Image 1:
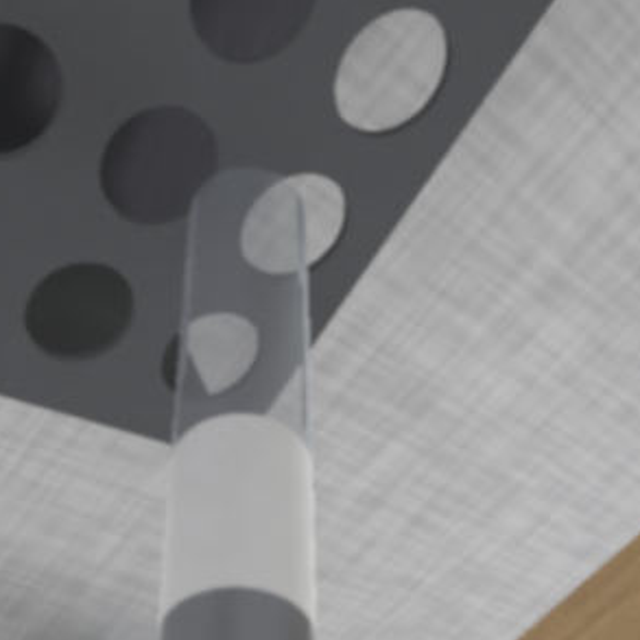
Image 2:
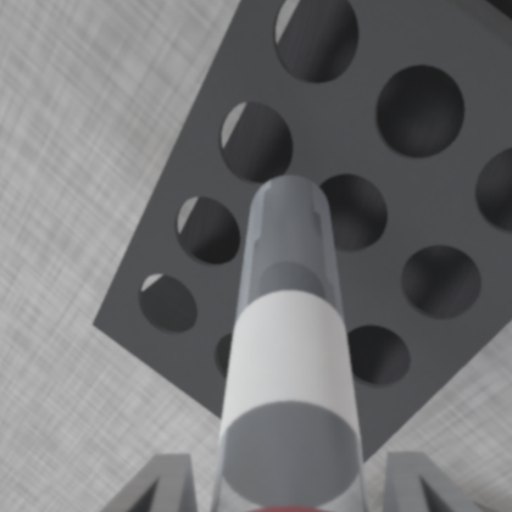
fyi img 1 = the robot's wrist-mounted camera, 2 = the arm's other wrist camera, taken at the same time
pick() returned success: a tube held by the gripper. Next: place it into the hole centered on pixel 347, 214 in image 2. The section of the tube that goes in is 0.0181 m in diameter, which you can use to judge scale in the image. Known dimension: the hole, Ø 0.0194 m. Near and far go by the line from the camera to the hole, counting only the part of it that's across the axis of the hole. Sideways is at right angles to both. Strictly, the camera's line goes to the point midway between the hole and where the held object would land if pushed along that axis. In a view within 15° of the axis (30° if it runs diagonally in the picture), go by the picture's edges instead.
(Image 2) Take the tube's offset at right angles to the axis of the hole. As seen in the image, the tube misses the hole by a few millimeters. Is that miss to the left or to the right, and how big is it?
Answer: To the left, 11 mm
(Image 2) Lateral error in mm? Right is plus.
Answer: -11 mm
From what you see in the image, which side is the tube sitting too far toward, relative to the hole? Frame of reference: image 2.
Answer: The left
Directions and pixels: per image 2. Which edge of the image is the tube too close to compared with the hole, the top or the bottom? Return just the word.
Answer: top
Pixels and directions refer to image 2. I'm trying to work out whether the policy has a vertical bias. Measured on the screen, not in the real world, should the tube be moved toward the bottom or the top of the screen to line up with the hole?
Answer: Bottom
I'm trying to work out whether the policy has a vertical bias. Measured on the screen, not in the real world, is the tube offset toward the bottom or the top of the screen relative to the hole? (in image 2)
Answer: Top
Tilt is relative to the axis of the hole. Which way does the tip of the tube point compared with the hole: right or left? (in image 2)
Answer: Left
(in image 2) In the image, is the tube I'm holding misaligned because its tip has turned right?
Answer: No
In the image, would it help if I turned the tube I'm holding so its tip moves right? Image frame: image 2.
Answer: Yes
